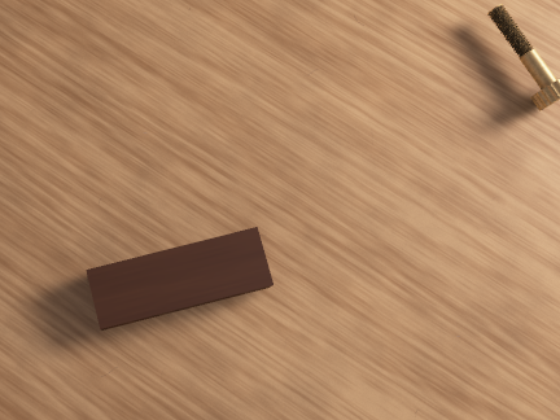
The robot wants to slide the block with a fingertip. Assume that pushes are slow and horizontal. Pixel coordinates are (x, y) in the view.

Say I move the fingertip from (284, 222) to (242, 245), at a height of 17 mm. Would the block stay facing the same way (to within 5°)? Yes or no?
Yes

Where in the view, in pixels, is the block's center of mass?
(179, 278)
